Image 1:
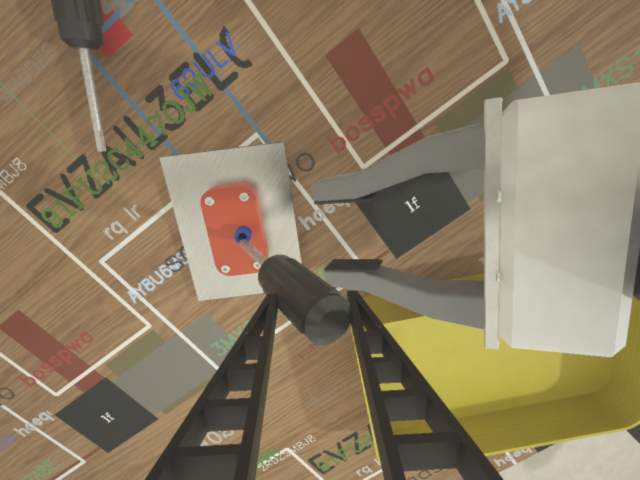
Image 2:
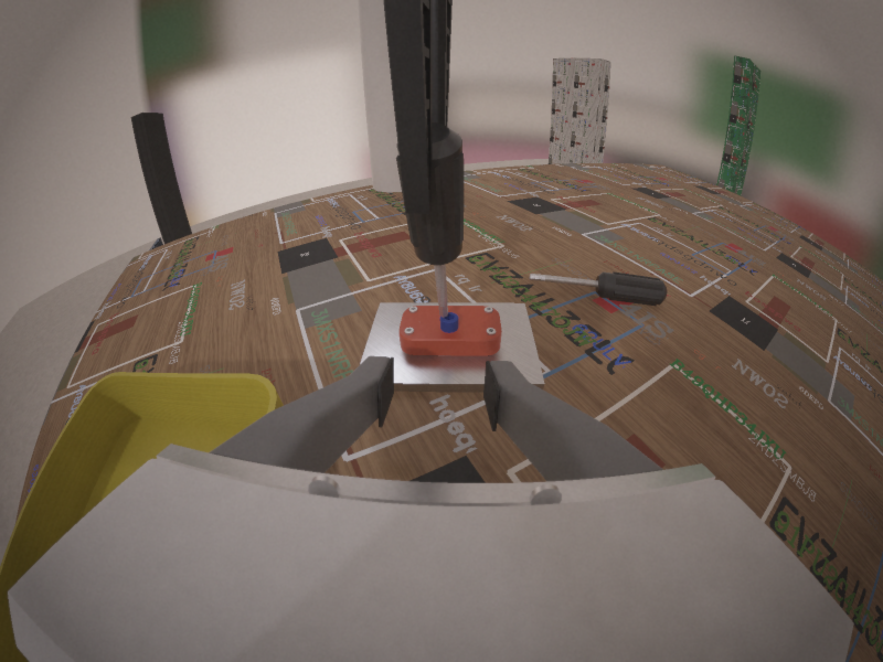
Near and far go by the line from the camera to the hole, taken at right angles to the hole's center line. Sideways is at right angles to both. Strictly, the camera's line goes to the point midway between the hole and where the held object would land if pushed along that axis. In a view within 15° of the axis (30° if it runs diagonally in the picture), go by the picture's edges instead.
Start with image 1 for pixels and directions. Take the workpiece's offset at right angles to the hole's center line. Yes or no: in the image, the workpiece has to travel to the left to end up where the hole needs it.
Yes
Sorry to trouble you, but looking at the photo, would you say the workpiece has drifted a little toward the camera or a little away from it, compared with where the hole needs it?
away
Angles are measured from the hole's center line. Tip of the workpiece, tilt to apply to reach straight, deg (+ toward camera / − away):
14.8°
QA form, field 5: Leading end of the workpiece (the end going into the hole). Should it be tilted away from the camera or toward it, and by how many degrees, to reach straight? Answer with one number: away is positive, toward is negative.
-14.8°
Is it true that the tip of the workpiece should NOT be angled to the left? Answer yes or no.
yes
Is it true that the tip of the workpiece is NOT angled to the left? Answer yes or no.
no
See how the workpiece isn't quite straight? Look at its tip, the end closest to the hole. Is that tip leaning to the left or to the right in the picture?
Left
